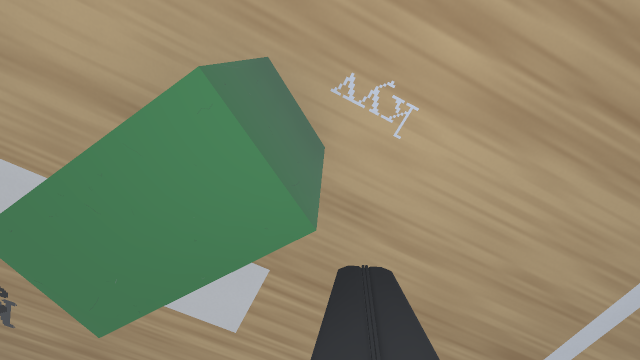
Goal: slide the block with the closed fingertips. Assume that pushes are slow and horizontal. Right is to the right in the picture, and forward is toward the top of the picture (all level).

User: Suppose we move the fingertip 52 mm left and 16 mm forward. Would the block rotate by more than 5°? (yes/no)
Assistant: yes

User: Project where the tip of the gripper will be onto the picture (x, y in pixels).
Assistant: [163, 217]

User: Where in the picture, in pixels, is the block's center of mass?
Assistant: [194, 179]
